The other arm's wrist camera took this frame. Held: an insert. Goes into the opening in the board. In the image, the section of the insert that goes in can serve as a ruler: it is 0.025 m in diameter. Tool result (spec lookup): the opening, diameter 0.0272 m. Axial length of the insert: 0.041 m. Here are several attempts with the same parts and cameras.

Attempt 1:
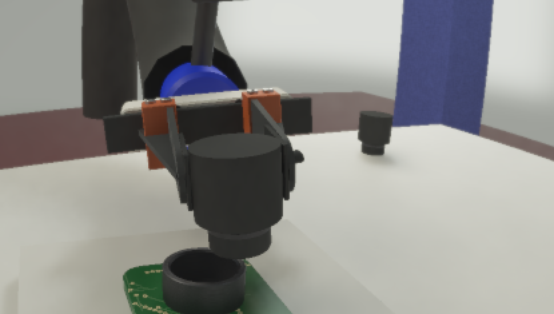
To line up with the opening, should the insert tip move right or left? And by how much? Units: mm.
left, 14 mm

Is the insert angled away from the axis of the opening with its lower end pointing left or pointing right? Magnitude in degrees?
right, 6 degrees

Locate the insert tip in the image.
(240, 245)

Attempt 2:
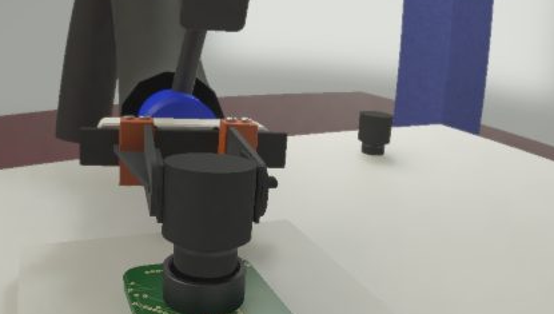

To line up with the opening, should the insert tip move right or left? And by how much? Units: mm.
0 mm

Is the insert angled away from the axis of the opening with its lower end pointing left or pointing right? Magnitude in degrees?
left, 1 degree

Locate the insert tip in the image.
(204, 265)

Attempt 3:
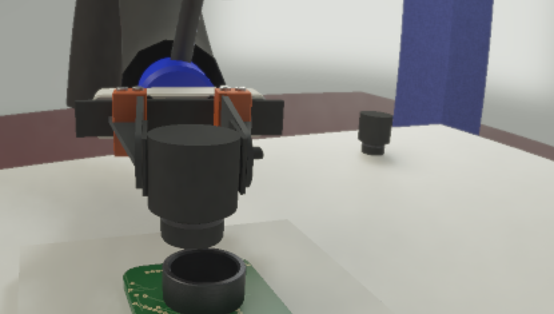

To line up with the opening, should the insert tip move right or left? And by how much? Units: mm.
right, 5 mm

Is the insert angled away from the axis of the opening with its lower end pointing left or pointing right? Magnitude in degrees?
0 degrees

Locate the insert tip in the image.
(192, 236)

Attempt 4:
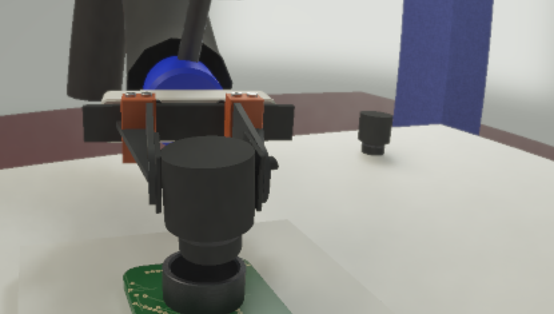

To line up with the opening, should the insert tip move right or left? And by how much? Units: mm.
left, 2 mm

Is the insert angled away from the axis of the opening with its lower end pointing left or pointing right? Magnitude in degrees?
right, 3 degrees

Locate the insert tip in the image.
(210, 249)

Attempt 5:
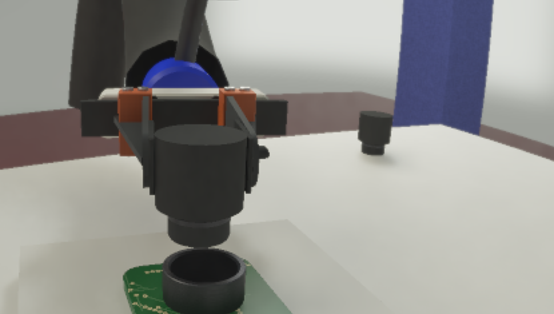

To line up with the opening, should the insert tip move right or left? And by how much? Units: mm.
right, 2 mm

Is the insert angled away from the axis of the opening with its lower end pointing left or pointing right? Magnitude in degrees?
0 degrees

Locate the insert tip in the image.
(198, 235)

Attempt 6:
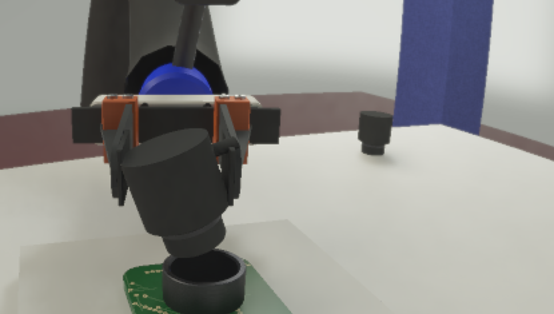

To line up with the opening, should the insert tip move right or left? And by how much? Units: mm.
right, 3 mm

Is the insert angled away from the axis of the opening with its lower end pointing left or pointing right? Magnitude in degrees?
right, 18 degrees

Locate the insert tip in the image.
(196, 241)

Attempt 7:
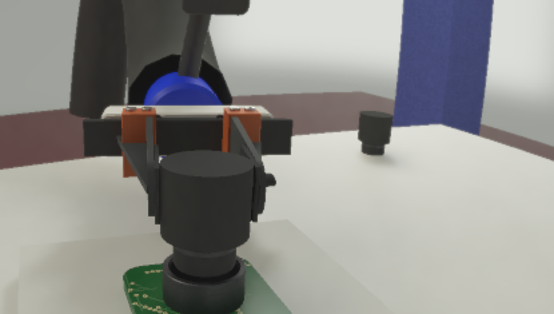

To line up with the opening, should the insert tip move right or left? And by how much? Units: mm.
0 mm

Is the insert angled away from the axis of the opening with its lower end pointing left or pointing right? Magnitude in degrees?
0 degrees

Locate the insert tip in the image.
(204, 262)

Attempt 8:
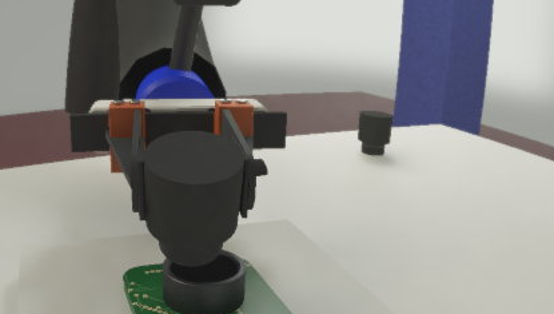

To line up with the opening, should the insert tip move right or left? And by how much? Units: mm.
right, 5 mm

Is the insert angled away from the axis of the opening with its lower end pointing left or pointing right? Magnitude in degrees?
left, 1 degree

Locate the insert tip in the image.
(190, 245)
